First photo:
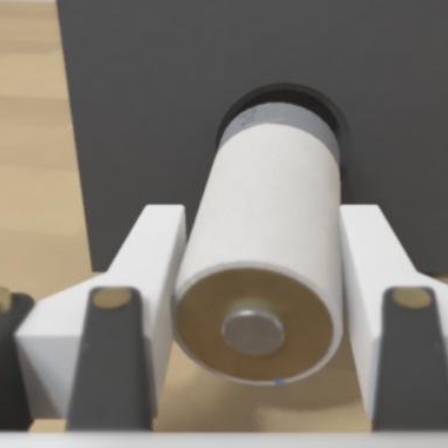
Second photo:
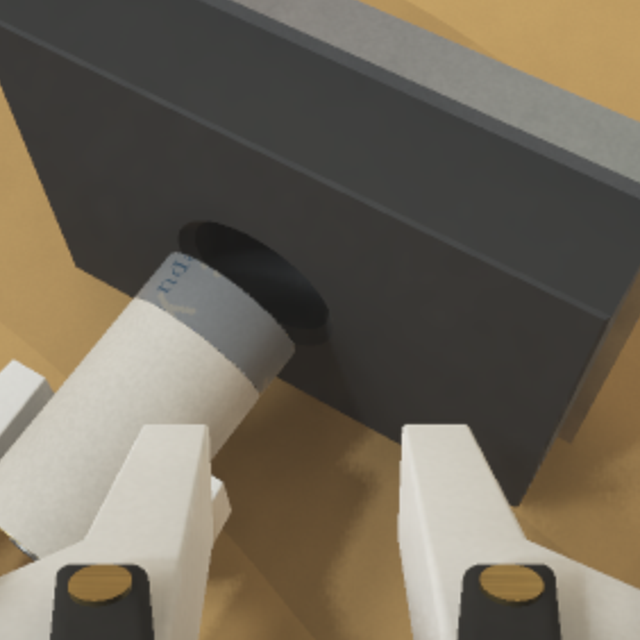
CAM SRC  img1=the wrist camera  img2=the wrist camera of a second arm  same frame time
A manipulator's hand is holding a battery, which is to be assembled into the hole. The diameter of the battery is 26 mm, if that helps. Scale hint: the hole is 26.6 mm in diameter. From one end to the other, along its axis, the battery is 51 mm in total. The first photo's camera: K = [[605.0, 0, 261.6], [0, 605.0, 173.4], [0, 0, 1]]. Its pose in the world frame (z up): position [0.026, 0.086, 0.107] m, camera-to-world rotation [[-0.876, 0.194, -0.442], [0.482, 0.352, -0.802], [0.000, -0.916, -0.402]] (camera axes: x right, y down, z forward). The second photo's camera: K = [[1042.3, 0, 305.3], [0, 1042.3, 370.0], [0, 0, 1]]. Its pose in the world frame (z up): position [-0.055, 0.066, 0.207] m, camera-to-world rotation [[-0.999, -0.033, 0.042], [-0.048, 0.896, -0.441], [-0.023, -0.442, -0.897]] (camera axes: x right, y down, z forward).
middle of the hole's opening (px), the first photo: (283, 149)
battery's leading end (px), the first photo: (279, 156)
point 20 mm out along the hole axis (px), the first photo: (287, 187)
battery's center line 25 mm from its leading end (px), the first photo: (268, 226)
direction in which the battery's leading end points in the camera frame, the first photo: [0.10, -0.53, 0.84]
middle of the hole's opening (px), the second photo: (254, 286)
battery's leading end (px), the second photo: (233, 303)
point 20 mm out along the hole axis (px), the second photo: (186, 378)
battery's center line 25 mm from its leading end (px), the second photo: (138, 422)
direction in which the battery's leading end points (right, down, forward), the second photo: [0.60, -0.78, 0.20]
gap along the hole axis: 4.6 mm
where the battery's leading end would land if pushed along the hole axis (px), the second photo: (248, 282)
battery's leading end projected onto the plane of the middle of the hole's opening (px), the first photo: (278, 148)
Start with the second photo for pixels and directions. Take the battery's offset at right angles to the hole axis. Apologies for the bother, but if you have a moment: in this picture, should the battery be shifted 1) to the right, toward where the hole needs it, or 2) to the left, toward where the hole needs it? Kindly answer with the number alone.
1
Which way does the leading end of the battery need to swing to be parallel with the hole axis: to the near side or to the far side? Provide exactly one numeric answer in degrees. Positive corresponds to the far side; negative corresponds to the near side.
10
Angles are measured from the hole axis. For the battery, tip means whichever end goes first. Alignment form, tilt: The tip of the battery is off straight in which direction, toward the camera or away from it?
The tip is off straight by 10° toward the camera.
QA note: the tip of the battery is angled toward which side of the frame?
Right
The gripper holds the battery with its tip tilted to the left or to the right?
The tip is tilted to the right.
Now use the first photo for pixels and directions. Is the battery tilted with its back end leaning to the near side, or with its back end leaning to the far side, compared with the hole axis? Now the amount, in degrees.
far side, 8°
